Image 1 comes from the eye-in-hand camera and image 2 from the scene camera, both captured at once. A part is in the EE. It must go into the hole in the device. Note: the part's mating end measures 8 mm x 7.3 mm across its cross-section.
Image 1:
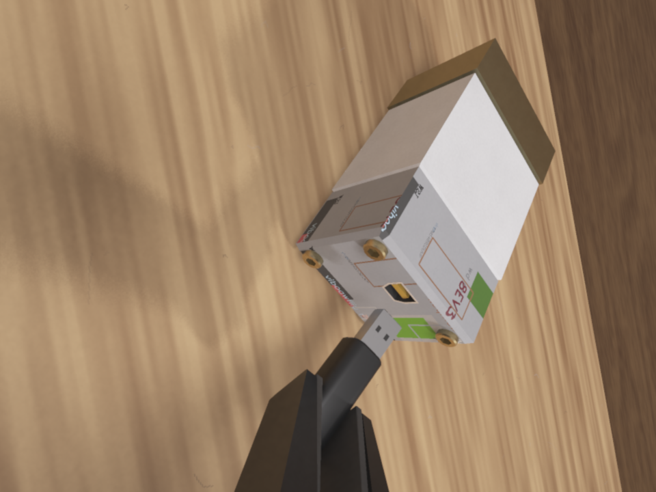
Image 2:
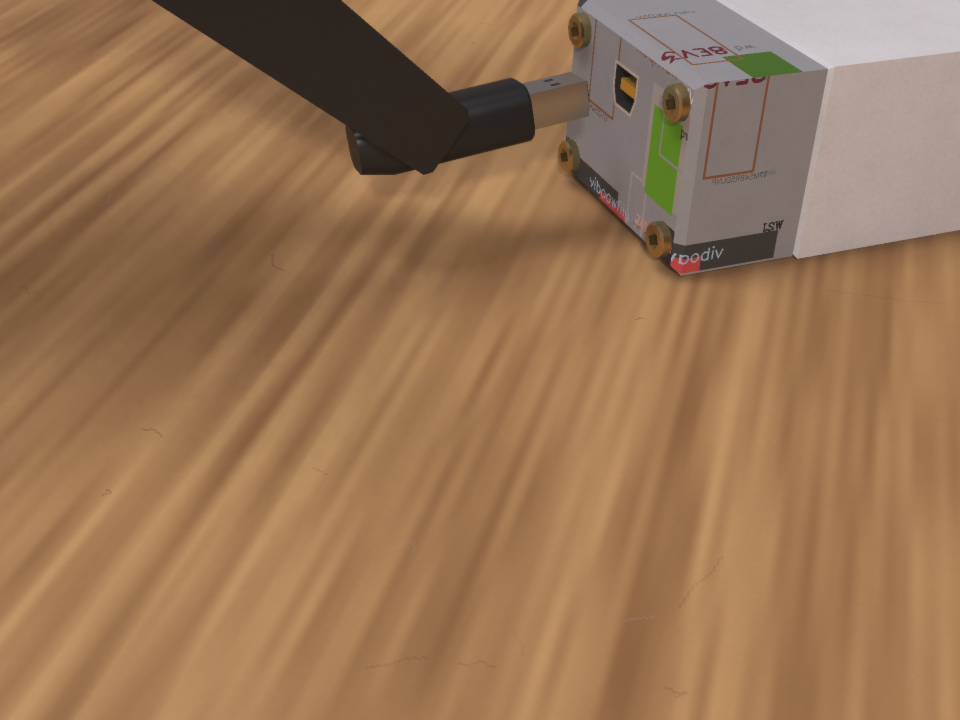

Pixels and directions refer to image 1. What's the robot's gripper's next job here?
Tilt the part's rear end 8° right and 5° to the near side, pivoting on its tip. Twist it 9° clockwise, as seen from its rear end. Then push it straight in.
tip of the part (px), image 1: [386, 317]
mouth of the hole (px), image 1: [398, 293]
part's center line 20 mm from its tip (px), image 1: [346, 372]
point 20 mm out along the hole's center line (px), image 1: [369, 348]
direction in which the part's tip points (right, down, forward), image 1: [0.59, -0.69, 0.42]
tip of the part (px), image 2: [581, 94]
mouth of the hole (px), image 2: [624, 89]
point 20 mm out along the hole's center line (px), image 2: [530, 100]
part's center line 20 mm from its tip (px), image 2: [483, 118]
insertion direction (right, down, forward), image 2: [0.92, -0.17, 0.34]
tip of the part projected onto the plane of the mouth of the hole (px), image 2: [624, 89]
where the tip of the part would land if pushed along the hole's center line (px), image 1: [399, 293]
